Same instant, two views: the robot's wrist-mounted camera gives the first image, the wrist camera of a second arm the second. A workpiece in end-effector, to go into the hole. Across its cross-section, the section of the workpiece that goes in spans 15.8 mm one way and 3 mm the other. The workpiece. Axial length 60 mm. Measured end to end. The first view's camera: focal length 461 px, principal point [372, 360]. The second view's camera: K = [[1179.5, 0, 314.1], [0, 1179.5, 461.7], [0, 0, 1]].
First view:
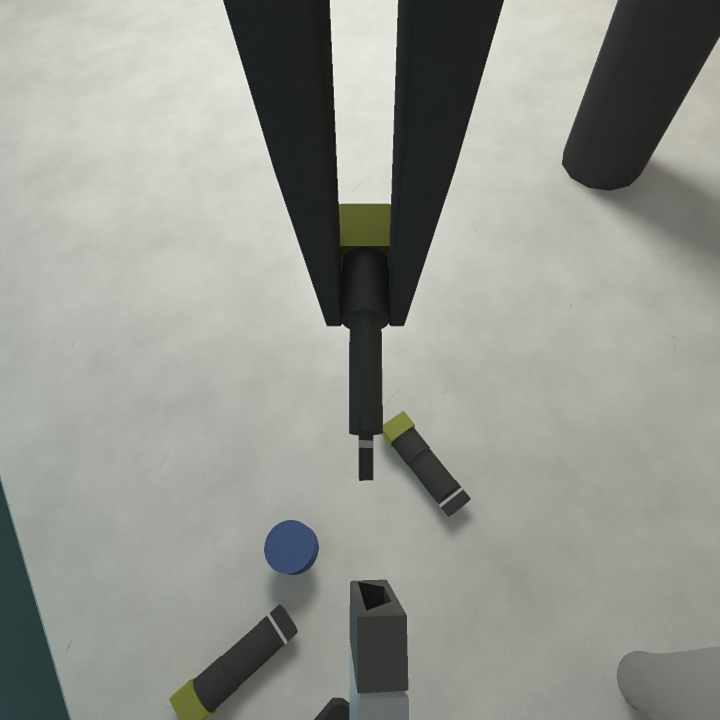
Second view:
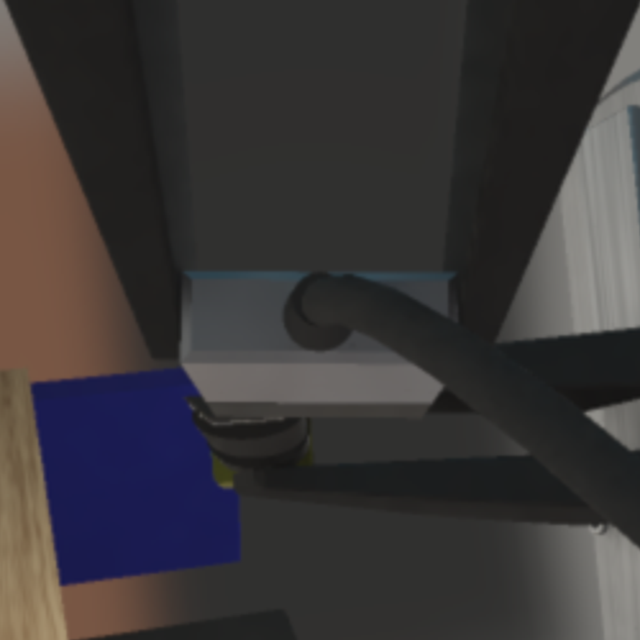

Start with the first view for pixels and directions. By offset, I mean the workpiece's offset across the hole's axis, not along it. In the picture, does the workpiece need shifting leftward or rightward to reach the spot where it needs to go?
It needs shifting rightward.
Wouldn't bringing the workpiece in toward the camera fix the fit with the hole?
Yes
